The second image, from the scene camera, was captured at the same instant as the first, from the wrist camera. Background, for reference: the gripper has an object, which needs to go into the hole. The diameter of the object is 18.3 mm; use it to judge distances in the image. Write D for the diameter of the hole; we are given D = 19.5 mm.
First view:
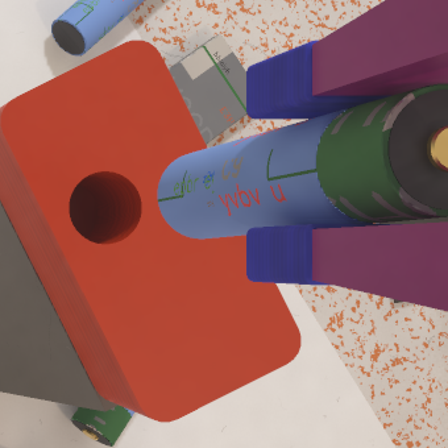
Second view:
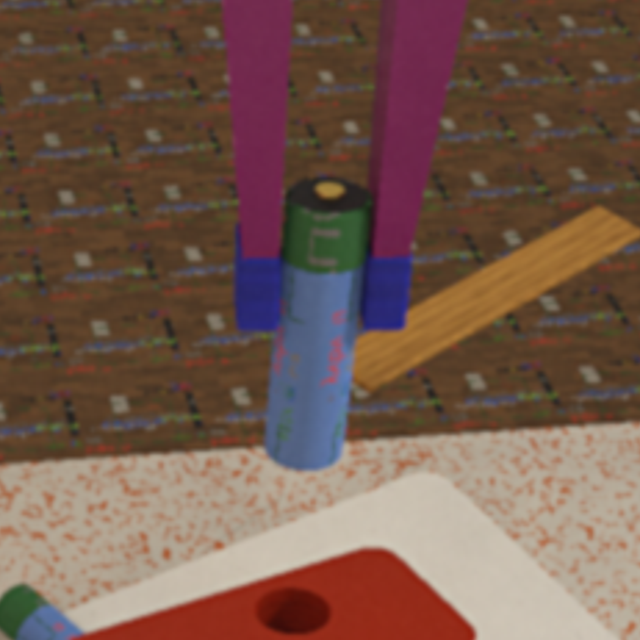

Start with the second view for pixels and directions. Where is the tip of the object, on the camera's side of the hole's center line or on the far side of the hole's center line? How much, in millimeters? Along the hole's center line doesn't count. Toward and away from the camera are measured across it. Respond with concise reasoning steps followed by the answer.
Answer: The second view: tip at [303, 450], hole at [292, 610]
The first view: tip at [199, 195], hole at [105, 207]
Let g be the gap along the axis, d the offset away from the second view's camera, and s the offset to the right in the second view
s ≈ 0.0 mm
In the second view it looks 38.0 mm out along the axis: 0.79 g + 0.61 d = 38.0
In the first view it looks 18.6 mm out along the axis: 0.36 g - 0.9 d + 0.23 s = 18.6
Solving: g = 48.9 mm, d = -1.1 mm
=> 1.1 mm to the camera's side
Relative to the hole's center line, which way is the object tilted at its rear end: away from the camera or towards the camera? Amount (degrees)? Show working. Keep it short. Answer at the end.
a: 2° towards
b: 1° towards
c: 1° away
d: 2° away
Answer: If it were straight, the object would be seen about 58° from end-on
It's seen about 56° from end-on
Its rear end leans 58 - 56 = 2° towards the camera, so its tip points away from the camera
=> a
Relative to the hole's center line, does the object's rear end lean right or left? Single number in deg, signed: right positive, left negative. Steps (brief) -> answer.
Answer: Tip at [303, 450]
50 mm back along its center line: [322, 259]
If it were straight, that would be at [315, 255]
The difference has a component of 7.4 px right
At about 4.64 px/mm, that's 7.4 / 4.64 = 1.6 mm
Its rear end leans asin(1.6 / 50) = 2° that way, so its tip points left
=> +2
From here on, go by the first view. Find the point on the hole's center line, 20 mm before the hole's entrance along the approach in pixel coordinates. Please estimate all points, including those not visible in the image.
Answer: [136, 203]
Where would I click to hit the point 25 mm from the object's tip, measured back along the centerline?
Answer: [270, 182]
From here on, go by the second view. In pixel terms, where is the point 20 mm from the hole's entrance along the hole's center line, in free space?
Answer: [297, 546]
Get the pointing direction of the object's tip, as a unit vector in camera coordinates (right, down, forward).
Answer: [0.00, 0.77, 0.63]
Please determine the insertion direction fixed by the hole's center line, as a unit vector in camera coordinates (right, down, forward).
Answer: [0.03, 0.79, 0.61]
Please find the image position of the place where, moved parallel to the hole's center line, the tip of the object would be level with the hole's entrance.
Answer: [292, 613]
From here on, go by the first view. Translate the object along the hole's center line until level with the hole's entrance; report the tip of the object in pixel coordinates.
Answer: [109, 208]
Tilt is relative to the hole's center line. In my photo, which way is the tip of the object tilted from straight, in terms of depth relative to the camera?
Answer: Toward the camera
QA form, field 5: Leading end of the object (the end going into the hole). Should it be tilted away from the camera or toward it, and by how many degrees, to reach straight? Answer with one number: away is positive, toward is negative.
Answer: 2°
